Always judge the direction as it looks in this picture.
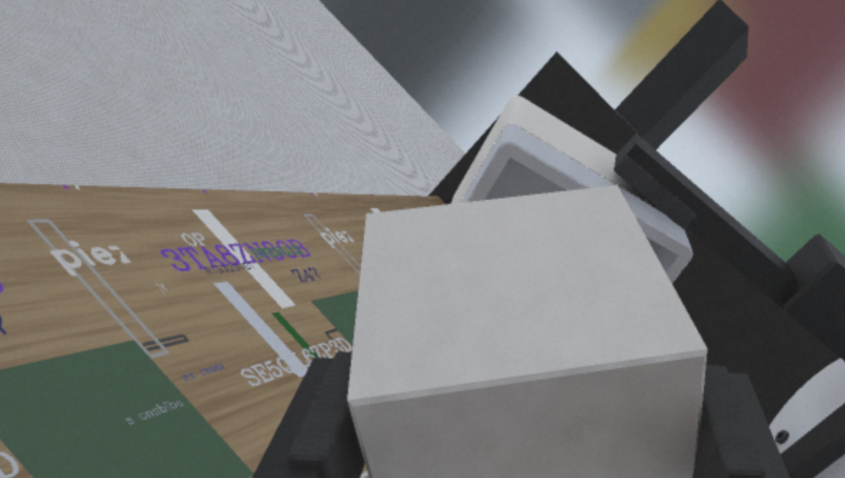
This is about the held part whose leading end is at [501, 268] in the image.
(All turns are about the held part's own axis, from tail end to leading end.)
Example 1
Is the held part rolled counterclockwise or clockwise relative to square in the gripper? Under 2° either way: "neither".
Counterclockwise
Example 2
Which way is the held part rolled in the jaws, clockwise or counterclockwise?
Counterclockwise
